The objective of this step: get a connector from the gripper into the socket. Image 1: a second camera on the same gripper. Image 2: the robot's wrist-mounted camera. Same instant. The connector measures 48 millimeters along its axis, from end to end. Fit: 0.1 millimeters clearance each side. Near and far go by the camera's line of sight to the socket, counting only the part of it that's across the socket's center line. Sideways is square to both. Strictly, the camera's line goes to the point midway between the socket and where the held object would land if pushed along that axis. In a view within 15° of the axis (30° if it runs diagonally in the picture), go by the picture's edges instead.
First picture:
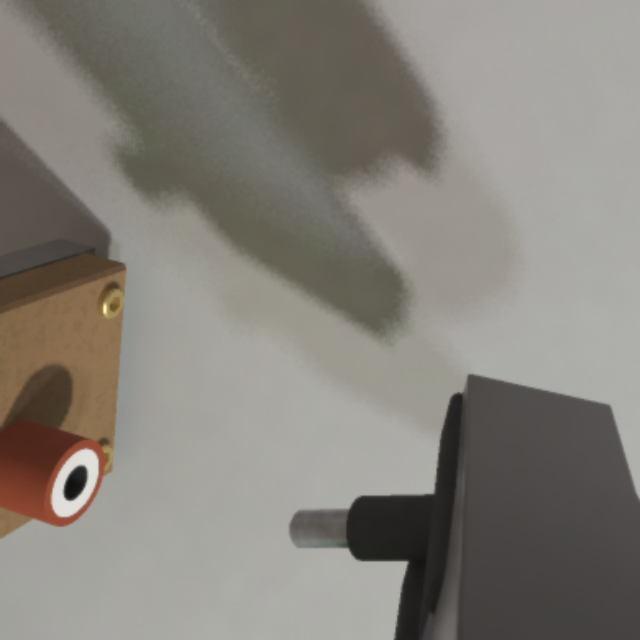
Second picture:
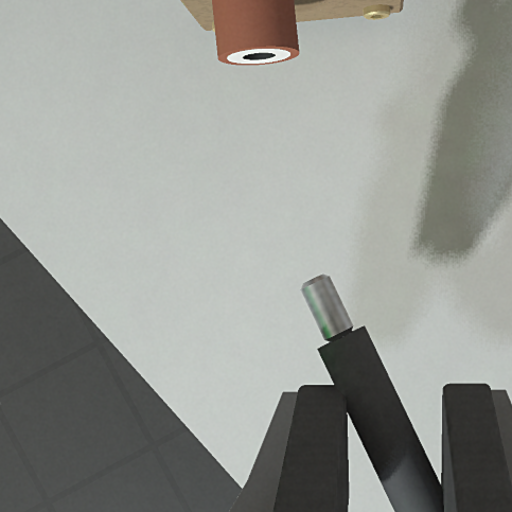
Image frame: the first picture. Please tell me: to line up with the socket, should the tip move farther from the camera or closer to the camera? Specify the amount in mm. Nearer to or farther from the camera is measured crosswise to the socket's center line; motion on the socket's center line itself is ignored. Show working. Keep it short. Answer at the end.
The first picture: tip at [296, 528], socket at [75, 482]
The second picture: tip at [313, 278], socket at [259, 56]
Let g be the gap along the axis, d the offset away from the first picture's camera, and s the offset downward in the first picture
s ≈ -3.5 mm
In the first picture it looks 30.8 mm out along the axis: 0.85 g + 0.53 d + 0.01 s = 30.8
In the second picture it looks 5.1 mm across the axis (right is positive): -0.46 d - 0.89 s = 5.1
Solving: g = 39.0 mm, d = -4.3 mm
So: 4.3 mm farther

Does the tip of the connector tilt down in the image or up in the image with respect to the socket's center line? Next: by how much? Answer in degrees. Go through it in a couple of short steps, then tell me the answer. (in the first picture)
Tip at [296, 528]
10 mm back along its center line: [356, 528]
If it were straight, that would be at [358, 548]
The difference has a component of 18.8 px up in the image
At about 7.31 px/mm, that's 18.8 / 7.31 = 2.6 mm
Its back end leans asin(2.6 / 10) = 15° that way, so its tip points down in the image
So: 15 degrees down

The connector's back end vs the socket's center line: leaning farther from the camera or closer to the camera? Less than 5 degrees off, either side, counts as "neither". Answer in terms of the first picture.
Closer
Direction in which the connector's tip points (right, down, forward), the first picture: [-0.93, 0.10, 0.35]
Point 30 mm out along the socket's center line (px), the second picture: [277, 228]
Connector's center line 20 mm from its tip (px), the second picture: [364, 385]
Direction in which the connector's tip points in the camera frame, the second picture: [-0.44, -0.90, 0.04]
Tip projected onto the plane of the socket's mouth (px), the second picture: [288, 50]
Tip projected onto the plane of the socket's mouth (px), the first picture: [69, 456]

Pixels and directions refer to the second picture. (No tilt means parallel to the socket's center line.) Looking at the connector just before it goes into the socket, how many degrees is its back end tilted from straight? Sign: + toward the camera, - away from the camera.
+4°

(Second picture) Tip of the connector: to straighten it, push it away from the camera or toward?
Toward
